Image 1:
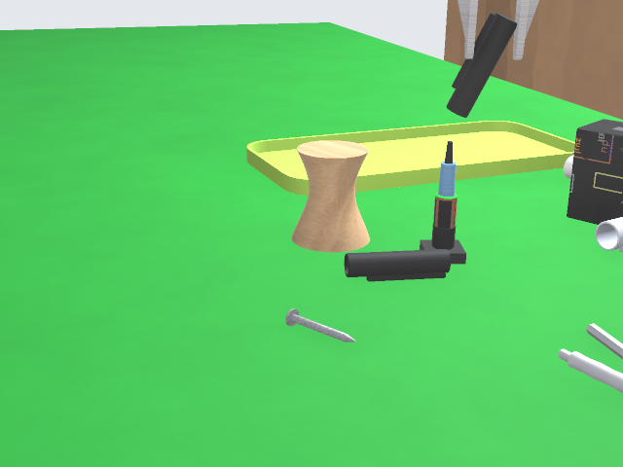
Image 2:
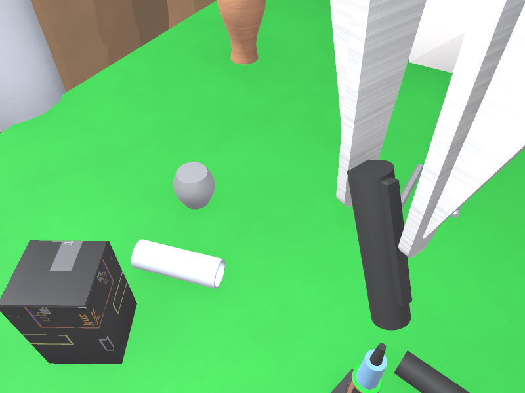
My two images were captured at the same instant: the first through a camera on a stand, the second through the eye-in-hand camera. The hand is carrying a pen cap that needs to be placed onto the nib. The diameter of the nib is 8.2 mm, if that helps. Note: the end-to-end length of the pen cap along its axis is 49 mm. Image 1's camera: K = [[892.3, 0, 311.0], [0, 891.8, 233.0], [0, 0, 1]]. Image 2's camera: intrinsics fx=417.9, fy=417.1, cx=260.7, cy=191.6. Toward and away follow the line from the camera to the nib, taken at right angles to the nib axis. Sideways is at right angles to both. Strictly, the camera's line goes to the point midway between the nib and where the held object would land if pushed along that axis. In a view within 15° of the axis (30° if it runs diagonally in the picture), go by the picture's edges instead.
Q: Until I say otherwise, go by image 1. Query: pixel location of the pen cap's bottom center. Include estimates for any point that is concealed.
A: [456, 112]
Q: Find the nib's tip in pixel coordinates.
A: [450, 141]
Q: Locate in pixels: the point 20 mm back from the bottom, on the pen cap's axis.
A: [476, 74]
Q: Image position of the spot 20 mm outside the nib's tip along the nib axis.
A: [452, 100]
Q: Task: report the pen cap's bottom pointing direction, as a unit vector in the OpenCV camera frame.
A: [-0.42, 0.83, 0.36]
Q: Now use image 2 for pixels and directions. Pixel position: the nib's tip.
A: [382, 346]
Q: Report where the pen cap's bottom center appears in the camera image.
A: [390, 316]
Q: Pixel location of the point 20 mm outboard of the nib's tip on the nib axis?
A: [395, 316]
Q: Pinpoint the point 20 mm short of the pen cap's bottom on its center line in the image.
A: [383, 262]
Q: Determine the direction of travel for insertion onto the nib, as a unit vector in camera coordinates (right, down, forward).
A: [0.01, 0.70, 0.72]
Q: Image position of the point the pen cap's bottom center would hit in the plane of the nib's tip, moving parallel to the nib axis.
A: [381, 339]
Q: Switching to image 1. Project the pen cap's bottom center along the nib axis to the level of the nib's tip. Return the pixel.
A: [454, 142]
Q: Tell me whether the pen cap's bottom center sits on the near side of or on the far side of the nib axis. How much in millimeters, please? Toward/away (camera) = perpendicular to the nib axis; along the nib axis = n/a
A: 1 mm to the near side
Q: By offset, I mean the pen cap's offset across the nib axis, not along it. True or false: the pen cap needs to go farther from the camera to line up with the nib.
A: True
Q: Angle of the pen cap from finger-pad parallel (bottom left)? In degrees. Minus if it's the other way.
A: +24
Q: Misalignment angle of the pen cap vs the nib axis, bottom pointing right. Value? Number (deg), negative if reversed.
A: -24
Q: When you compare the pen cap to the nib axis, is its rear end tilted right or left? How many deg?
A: 24° right
